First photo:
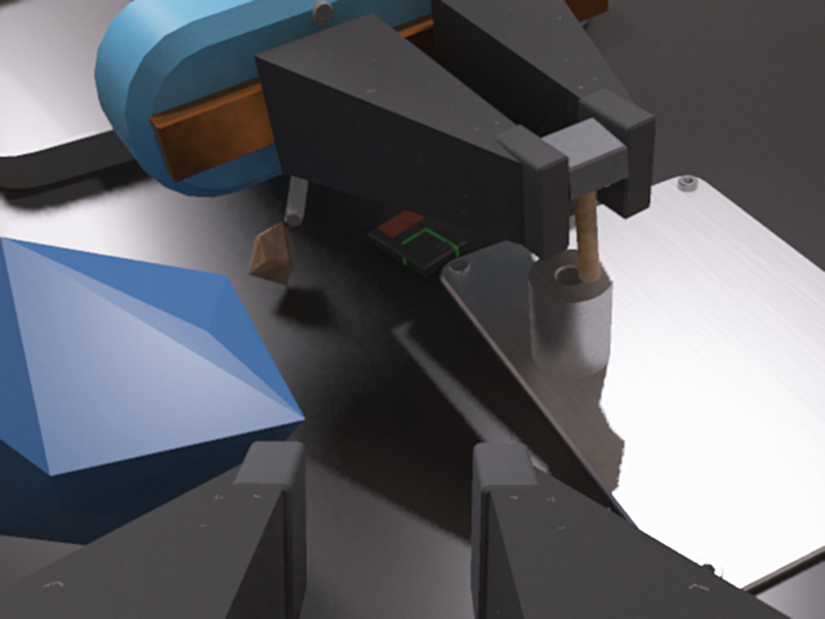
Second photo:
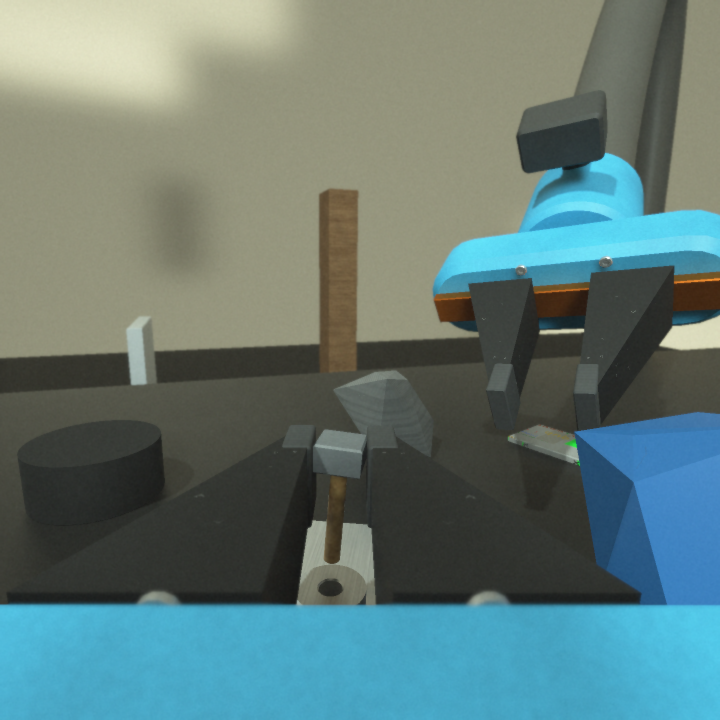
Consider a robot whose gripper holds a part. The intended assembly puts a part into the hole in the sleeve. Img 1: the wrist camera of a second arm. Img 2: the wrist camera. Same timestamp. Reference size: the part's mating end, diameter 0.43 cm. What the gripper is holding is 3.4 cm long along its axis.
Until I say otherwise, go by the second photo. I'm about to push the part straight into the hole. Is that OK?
No. Tilt the part's back end 4° left, pivoting on its tip. Shift the part 6 mm towards the camera. Then slide it straight in.
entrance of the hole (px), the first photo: (570, 275)
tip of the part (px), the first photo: (589, 276)
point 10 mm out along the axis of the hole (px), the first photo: (570, 237)
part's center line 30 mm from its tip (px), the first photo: (582, 158)
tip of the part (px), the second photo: (331, 560)
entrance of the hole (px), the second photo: (330, 587)
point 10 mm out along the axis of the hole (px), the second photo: (330, 551)
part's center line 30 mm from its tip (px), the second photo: (340, 452)
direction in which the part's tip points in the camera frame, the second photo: [-0.09, 0.98, 0.20]
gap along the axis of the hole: 3 mm
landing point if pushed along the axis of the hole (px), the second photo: (331, 571)
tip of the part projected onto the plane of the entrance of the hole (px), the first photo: (589, 289)
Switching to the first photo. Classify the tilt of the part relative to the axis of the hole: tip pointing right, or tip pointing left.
right
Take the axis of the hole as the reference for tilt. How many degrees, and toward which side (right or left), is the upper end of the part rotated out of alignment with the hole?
3° to the left
